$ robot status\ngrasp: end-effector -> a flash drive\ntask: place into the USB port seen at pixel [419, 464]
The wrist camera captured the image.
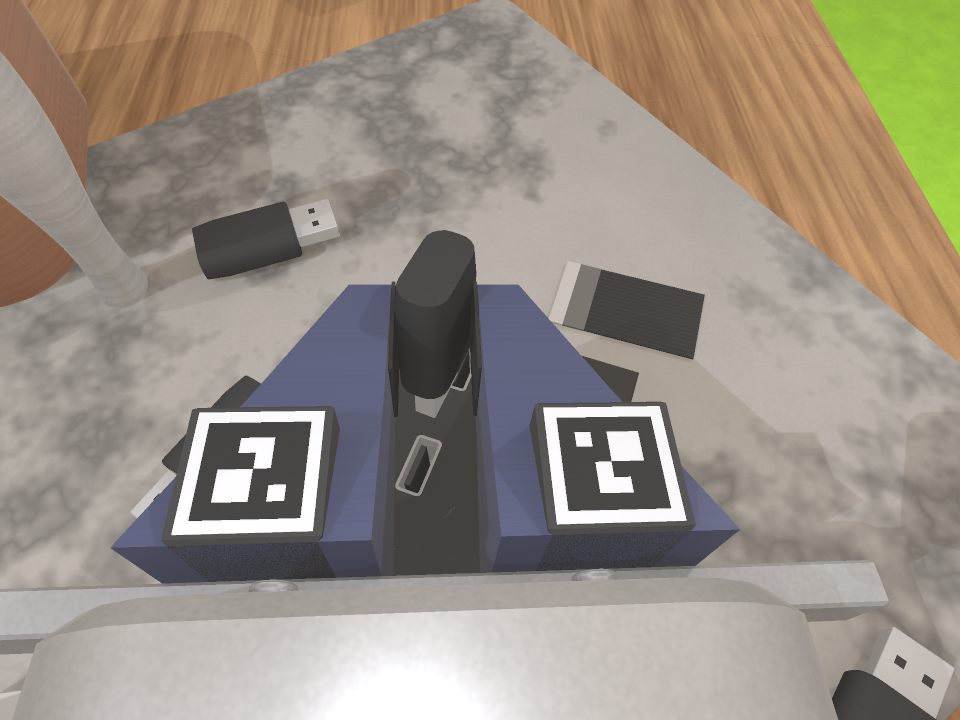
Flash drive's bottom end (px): (436, 392)
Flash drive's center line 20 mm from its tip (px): (436, 337)
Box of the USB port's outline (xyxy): [397, 437, 439, 493]
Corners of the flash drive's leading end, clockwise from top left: (438, 366), (457, 374), (435, 418), (415, 411)
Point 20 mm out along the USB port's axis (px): (409, 425)
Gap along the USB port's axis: 11.7 mm
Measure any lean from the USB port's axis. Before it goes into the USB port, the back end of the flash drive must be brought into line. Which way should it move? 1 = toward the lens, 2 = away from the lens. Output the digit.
1
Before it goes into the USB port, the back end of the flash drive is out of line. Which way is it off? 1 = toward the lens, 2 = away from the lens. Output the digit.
2
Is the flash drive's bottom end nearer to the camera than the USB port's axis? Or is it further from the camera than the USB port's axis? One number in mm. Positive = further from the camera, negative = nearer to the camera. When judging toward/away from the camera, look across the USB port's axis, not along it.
+10.5
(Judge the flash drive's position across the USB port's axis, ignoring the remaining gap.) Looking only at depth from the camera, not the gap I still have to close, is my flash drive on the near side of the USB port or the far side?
It's on the far side.
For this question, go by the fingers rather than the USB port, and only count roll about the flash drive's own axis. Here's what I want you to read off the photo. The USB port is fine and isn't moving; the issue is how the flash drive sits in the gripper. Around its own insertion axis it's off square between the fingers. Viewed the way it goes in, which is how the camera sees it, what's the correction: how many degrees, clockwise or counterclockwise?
24.7 degrees counterclockwise
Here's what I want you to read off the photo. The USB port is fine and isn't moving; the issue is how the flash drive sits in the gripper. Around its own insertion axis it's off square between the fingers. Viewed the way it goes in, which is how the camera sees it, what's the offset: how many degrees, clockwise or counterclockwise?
24.7 degrees clockwise
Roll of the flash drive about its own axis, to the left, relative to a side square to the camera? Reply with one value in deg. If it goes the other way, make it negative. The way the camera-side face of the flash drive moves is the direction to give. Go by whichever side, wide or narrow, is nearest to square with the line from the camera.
+24.4
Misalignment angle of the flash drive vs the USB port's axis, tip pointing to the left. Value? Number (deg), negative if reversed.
+4.0
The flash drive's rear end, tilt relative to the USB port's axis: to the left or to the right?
Right
